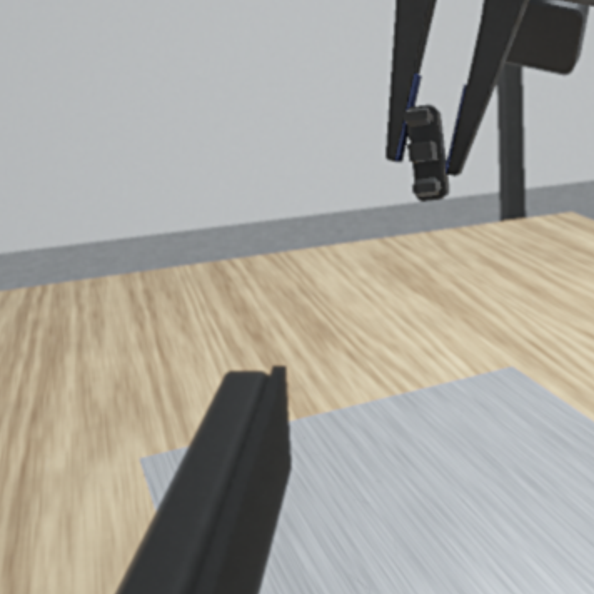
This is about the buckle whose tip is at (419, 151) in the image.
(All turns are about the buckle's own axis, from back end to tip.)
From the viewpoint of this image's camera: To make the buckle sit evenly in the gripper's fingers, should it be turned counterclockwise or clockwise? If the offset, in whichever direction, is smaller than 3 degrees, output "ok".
Clockwise
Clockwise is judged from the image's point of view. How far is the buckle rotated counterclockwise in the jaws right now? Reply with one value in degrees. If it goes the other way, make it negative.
20
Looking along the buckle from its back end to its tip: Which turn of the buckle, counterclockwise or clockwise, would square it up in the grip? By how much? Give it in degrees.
Counterclockwise, 20 degrees
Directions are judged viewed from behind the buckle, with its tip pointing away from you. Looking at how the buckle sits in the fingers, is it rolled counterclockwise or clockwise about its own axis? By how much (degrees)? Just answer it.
Clockwise, 20 degrees
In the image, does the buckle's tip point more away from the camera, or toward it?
Toward
